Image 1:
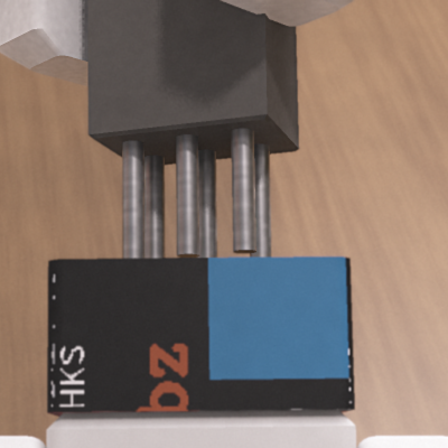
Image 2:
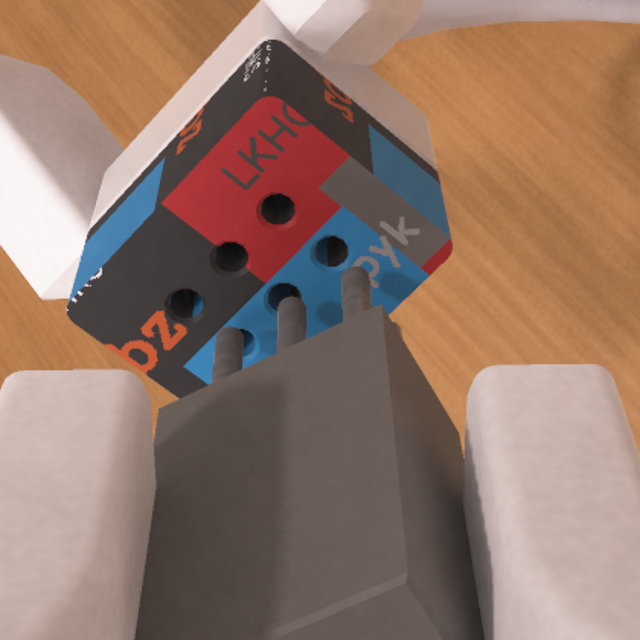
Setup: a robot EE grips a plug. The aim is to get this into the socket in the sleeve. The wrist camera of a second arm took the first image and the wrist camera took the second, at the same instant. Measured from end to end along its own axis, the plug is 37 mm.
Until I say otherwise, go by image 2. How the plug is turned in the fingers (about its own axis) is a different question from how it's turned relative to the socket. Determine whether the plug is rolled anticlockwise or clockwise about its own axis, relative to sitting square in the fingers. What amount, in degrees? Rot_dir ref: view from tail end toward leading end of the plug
28 deg anticlockwise
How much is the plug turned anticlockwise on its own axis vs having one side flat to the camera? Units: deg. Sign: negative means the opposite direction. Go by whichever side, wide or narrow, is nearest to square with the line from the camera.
28
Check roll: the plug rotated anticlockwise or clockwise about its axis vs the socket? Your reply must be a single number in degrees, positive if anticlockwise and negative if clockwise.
-20
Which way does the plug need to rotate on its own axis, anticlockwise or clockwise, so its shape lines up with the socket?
Anticlockwise
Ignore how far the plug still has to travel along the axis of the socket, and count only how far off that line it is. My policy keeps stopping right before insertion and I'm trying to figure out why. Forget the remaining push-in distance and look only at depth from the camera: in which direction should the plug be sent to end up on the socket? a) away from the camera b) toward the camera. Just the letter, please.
b
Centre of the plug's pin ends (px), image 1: [197, 260]
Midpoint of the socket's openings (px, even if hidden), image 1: [198, 276]
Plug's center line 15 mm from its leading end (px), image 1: [195, 97]
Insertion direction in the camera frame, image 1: [0.01, 0.99, -0.13]
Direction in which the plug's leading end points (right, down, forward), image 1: [0.01, 0.99, -0.13]
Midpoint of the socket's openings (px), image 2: [258, 279]
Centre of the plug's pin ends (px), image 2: [309, 335]
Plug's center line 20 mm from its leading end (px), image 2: [311, 508]
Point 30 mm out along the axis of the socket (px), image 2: [244, 547]
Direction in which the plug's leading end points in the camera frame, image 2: [-0.02, -0.45, 0.89]
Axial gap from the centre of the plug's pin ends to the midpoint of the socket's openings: 2.3 mm
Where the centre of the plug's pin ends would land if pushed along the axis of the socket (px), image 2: [309, 319]
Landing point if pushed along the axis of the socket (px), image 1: [198, 286]
